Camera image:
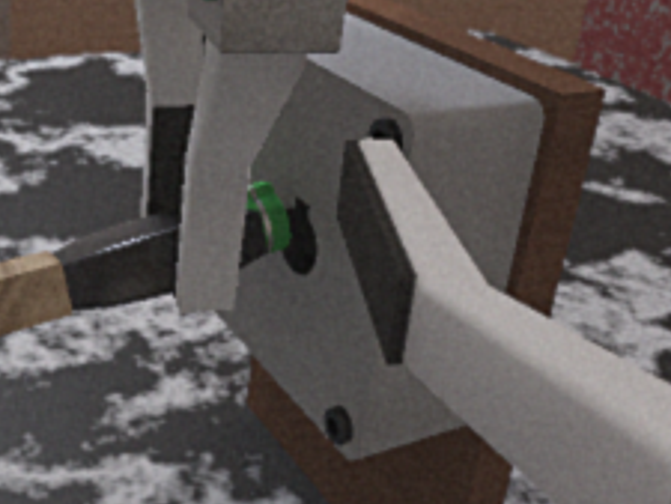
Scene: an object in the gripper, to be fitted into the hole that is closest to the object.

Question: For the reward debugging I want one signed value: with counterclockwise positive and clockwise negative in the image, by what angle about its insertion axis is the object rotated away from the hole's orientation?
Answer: 21°
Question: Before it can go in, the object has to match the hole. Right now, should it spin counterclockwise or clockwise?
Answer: clockwise
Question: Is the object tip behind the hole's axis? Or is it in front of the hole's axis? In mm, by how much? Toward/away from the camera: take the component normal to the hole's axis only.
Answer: behind, 4 mm
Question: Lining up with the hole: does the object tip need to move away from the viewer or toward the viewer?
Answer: toward
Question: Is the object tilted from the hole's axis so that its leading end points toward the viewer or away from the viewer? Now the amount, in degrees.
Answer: toward, 10 deg
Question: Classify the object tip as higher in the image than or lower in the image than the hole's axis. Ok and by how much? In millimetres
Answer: higher, 5 mm
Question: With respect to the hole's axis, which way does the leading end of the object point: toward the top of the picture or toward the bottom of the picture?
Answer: up
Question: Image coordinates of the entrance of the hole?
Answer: [297, 241]
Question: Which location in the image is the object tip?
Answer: [277, 219]
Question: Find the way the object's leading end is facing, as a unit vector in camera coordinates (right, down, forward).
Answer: [0.92, -0.23, 0.31]
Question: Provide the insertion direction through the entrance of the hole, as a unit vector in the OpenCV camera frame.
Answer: [0.88, -0.09, 0.47]
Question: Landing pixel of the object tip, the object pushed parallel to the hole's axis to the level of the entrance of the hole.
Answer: [283, 218]
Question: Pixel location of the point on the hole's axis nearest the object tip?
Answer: [291, 242]
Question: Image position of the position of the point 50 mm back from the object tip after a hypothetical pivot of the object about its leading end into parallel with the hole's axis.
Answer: [20, 261]
